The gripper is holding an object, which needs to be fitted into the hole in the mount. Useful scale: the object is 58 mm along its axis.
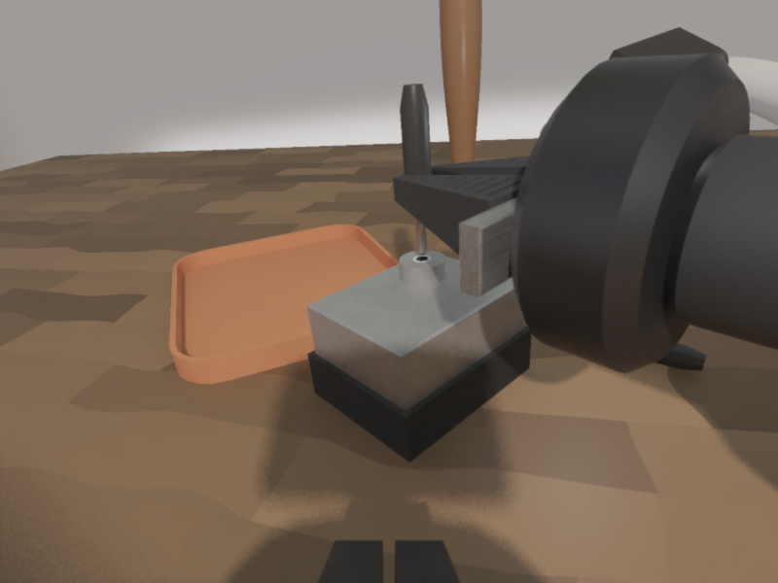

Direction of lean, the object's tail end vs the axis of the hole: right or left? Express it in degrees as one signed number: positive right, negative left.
0

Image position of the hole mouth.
(422, 258)

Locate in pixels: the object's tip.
(422, 253)

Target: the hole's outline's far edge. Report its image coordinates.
(421, 256)

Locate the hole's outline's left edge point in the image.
(415, 259)

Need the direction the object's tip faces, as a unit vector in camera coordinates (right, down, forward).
[0.08, 0.89, 0.45]

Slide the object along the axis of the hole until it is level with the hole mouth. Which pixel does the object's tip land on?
(422, 258)

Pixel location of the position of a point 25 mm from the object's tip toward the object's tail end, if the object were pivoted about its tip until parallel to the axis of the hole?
(418, 186)

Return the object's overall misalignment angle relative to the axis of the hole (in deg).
0
